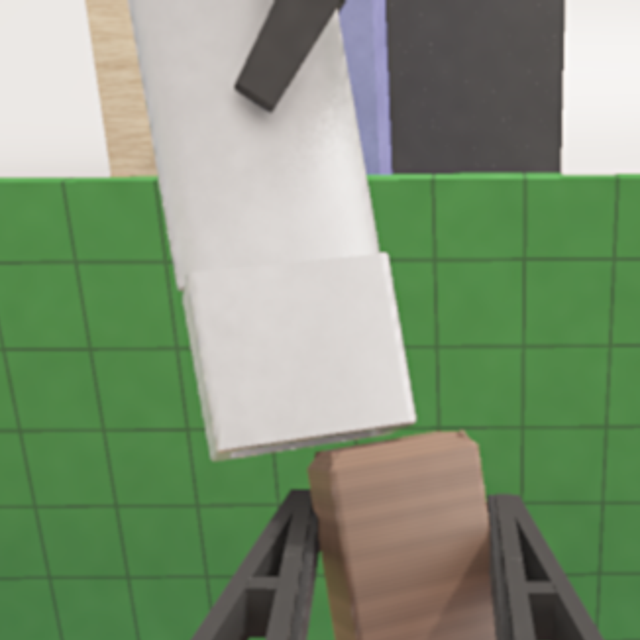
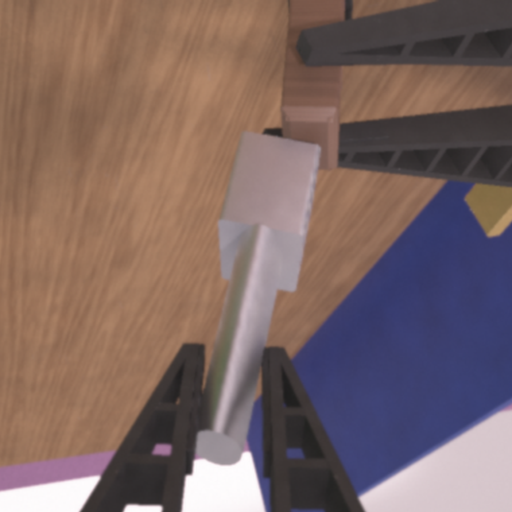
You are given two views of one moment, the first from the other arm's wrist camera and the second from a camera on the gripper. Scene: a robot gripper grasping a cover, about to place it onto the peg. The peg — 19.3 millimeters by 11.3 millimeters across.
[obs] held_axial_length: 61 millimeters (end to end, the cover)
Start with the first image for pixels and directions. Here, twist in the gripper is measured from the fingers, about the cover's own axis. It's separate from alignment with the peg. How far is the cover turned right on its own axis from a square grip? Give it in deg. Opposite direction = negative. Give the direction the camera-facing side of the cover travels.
1.7

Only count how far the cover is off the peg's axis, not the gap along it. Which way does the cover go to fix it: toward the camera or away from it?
Toward the camera, 4 mm.

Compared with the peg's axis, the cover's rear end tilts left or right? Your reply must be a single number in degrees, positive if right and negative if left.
-0.8

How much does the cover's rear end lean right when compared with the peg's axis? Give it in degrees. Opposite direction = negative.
-0.8

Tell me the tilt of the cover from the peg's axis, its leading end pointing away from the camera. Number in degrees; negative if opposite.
-6.3

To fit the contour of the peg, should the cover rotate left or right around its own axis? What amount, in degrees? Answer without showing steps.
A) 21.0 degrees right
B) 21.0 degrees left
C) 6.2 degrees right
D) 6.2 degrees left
C

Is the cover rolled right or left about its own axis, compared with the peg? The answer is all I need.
left

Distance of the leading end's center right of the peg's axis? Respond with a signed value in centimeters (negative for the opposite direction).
-1.0

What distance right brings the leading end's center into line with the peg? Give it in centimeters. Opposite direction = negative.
1.0
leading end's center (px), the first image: [311, 442]
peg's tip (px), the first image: [389, 441]
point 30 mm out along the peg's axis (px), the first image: [351, 195]
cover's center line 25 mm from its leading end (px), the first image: [277, 248]
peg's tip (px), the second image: [309, 146]
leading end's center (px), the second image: [278, 173]
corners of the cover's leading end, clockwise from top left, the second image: [240, 129], [321, 144], [311, 211], [241, 198]
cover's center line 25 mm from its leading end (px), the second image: [256, 274]
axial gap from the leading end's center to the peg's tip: 0.1 cm
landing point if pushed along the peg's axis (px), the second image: [278, 169]
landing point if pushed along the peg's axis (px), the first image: [312, 450]
